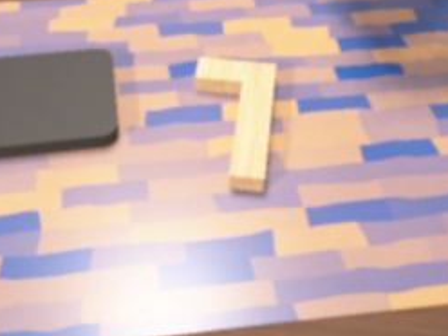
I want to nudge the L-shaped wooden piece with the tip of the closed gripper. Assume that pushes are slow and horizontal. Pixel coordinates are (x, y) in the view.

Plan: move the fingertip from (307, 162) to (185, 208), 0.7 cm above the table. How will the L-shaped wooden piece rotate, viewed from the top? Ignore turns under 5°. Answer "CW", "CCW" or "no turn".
CW
